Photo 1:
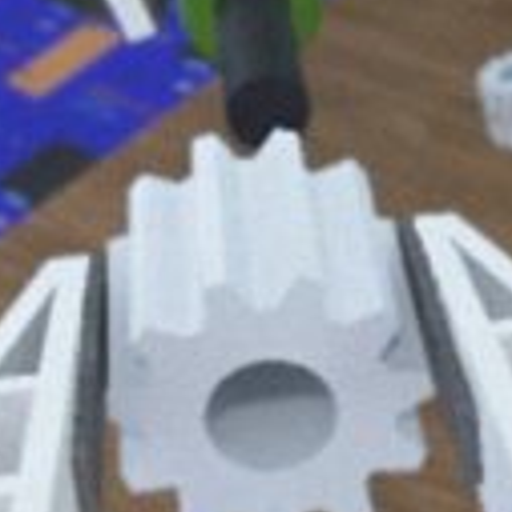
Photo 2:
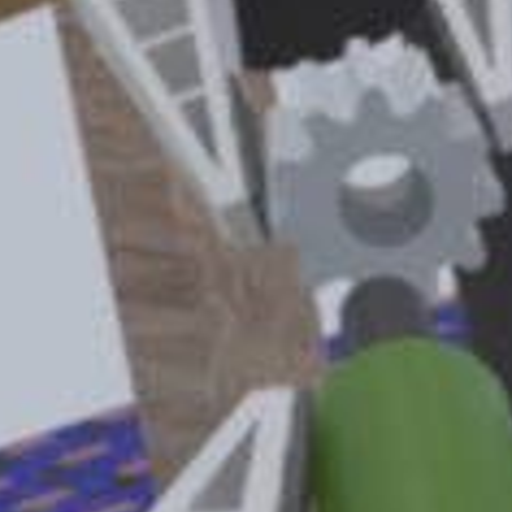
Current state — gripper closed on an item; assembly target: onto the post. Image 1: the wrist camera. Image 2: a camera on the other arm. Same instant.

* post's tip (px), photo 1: (268, 113)
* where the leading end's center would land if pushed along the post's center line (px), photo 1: (234, 105)

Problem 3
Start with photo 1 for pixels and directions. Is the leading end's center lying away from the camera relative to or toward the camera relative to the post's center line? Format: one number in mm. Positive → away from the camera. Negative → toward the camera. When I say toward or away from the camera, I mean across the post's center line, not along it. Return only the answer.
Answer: -1.3
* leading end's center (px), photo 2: (385, 201)
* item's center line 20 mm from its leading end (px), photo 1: (269, 400)
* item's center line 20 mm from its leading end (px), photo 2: (371, 149)
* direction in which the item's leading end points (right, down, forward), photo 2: [0.09, 0.29, -0.95]
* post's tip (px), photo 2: (383, 319)
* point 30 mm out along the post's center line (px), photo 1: (293, 281)
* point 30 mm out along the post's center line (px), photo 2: (360, 218)
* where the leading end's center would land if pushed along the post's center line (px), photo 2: (411, 293)
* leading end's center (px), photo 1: (252, 257)
